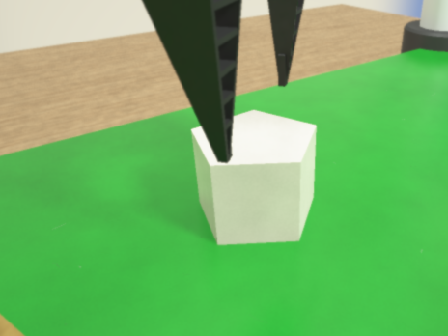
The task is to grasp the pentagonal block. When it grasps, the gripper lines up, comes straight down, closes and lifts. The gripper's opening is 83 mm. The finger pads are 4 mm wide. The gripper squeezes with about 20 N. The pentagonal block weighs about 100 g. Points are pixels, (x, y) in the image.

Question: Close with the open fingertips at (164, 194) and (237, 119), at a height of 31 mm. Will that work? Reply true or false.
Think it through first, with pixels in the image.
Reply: Way in: clear.
The fingers overlap it by 13 mm from their tips.
They meet a corner or a slope.
That's too steep for friction to hold.
Answer: false
